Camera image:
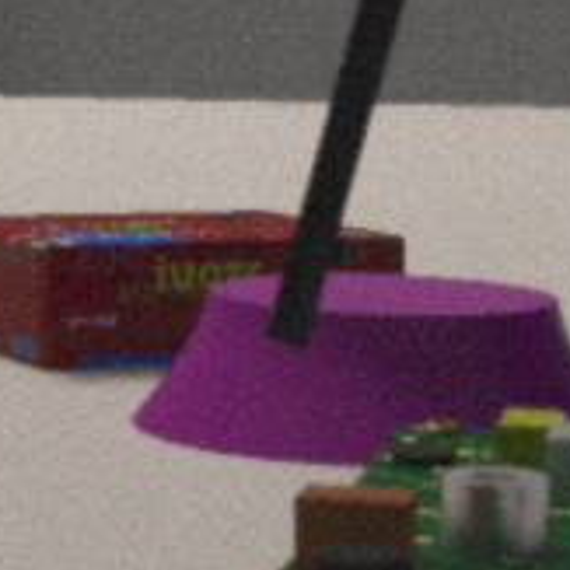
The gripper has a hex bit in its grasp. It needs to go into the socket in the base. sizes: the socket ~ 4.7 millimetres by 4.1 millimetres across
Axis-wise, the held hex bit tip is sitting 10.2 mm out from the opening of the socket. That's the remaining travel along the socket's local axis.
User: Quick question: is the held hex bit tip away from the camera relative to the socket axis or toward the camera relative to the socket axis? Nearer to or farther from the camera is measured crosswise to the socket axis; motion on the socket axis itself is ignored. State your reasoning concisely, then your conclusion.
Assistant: Tip at [284, 343], socket at [495, 475]
Gap along the axis ≈ 10.2 mm
Pushed straight in, it lands at [281, 461]
Its miss has a component of 7.6 px away from the camera
Scale that way ≈ 2.11 px/mm
Offset = 7.6 / 2.11 = 3.6 mm
=> Away
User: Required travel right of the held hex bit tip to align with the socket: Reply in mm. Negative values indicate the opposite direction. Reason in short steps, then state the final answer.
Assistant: Tip at [284, 343], socket at [495, 475]
Gap along the axis ≈ 10.2 mm
Pushed straight in, it lands at [281, 461]
Its miss has a component of 214.0 px left
Scale that way ≈ 11.7 px/mm
Offset = 214.0 / 11.7 = 18.3 mm
=> 18.3
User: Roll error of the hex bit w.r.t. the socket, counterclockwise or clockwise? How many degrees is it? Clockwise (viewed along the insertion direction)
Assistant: Unclear from this view: probably between 37 deg clockwise and 4 deg clockwise. A closer look or another angle would help.
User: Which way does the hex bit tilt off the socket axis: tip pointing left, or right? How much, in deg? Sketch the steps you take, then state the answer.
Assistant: Tip at [284, 343]
20 mm back along its center line: [348, 116]
If it were straight, that would be at [290, 107]
The difference has a component of 57.8 px right
At about 11.86 px/mm, that's 57.8 / 11.86 = 4.9 mm
Its rear end leans asin(4.9 / 20) = 14° that way, so its tip points left
=> Left, 14 deg
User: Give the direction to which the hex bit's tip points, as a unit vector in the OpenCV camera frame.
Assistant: [-0.28, 0.96, 0.10]
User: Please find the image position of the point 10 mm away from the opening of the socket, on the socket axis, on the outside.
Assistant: [500, 358]
